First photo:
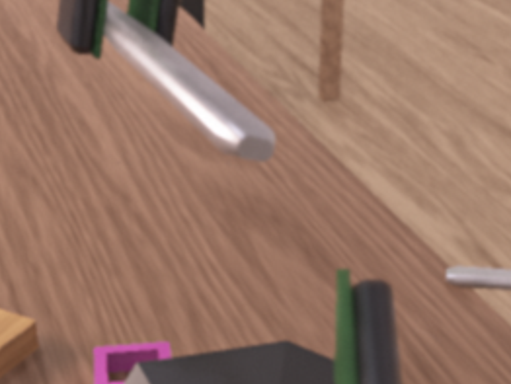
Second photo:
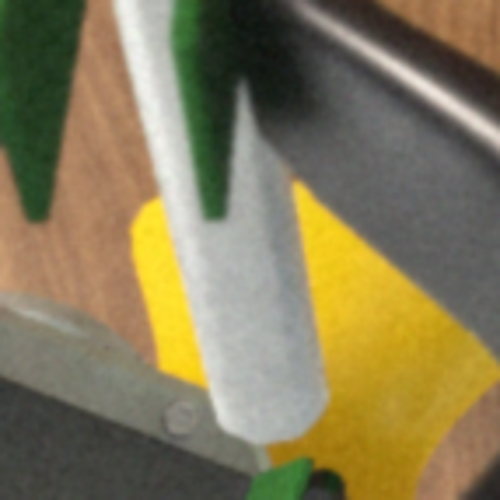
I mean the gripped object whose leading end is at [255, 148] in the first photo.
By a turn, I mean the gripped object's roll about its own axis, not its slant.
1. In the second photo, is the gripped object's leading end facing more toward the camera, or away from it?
Away
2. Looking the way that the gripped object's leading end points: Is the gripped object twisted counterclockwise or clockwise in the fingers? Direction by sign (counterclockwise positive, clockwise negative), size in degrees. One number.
9.2
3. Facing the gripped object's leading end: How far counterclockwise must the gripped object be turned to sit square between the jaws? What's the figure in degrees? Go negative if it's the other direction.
9.2
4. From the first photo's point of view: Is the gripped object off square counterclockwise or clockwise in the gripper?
Clockwise
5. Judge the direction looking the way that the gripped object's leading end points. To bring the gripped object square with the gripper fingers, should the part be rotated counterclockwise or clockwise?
Clockwise
